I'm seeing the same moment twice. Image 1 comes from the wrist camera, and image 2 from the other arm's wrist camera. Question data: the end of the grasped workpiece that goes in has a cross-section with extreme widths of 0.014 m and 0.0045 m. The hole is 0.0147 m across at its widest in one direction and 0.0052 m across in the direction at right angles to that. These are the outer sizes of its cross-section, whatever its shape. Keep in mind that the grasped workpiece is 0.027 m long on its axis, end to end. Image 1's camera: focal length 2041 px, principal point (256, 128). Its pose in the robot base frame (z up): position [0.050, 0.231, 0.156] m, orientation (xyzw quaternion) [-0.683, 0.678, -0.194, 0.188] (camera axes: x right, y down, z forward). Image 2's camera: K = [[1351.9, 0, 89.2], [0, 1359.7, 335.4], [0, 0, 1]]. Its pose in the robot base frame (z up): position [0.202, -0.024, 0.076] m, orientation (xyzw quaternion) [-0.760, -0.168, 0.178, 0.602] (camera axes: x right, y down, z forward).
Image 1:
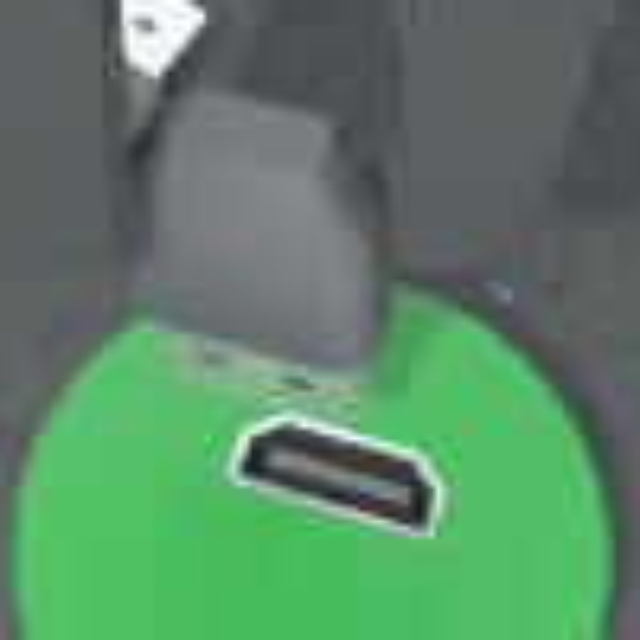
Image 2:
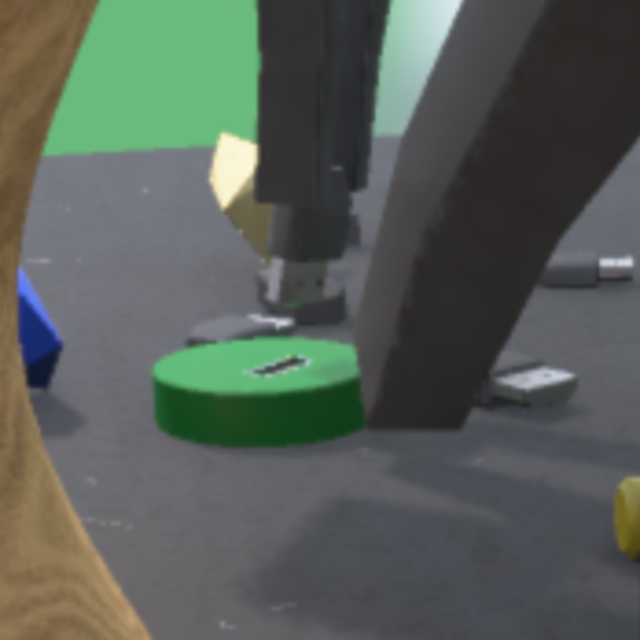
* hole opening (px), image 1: (339, 471)
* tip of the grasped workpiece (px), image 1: (270, 380)
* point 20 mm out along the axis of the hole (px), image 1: (353, 359)
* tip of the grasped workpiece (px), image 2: (297, 301)
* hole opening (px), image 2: (281, 366)
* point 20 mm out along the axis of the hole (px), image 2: (277, 267)
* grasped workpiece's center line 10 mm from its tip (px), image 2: (305, 252)
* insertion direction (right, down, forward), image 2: [0.07, 0.98, 0.21]
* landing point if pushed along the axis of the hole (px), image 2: (300, 360)
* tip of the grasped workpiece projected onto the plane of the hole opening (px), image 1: (267, 446)

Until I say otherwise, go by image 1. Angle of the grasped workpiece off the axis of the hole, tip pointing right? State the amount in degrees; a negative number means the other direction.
5

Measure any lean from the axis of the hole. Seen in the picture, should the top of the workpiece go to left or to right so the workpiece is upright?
right

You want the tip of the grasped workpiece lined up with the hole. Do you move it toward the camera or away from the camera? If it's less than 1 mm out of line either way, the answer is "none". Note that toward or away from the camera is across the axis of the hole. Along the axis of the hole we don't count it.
toward

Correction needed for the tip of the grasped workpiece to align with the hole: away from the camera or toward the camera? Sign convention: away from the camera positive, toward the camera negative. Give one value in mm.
-1.6

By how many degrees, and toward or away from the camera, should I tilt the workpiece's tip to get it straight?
10 degrees, away from the camera.

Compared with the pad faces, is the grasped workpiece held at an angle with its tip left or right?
right
